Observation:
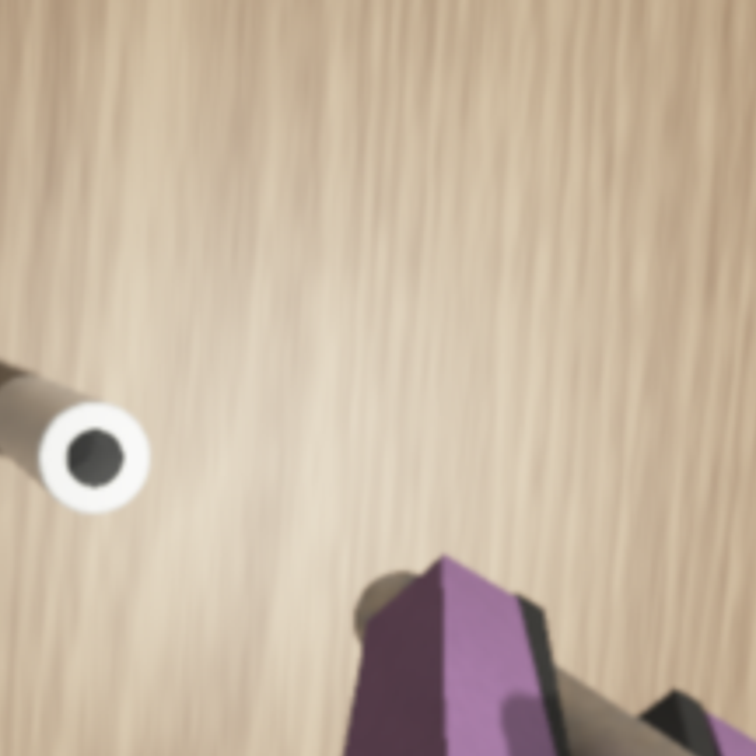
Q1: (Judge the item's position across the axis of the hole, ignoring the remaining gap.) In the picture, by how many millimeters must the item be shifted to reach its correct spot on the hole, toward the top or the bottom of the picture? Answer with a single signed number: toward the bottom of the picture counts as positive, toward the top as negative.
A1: -2.7 mm

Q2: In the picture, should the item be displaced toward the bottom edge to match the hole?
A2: No

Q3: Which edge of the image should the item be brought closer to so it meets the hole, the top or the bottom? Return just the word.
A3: top

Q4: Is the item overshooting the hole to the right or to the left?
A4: right

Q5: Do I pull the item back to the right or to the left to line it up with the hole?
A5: left
